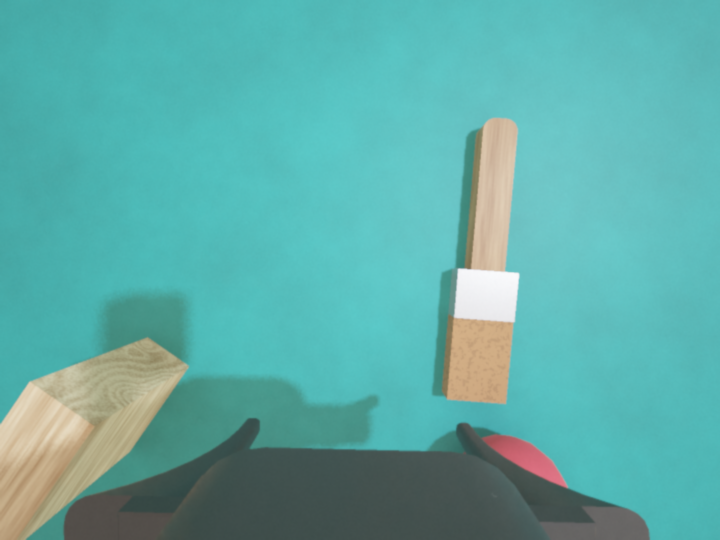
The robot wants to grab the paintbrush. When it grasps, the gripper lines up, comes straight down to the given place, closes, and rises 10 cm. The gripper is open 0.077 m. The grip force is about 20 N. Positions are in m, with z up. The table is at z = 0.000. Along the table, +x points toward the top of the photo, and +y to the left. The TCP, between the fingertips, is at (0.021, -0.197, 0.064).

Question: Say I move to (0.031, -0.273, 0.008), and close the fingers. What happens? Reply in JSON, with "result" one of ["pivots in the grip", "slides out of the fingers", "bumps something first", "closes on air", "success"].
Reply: {"result": "success"}

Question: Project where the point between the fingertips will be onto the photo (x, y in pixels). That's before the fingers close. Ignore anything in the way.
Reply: (496, 359)

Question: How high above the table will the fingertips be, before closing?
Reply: 0.008 m

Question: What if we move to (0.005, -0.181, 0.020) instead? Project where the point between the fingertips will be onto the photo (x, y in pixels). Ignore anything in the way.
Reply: (328, 416)

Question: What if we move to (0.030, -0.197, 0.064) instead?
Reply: (358, 404)

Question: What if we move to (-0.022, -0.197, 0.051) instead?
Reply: (358, 509)

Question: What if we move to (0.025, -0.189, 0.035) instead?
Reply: (342, 390)

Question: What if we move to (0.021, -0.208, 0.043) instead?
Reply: (383, 404)

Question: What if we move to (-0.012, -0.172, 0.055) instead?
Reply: (299, 494)
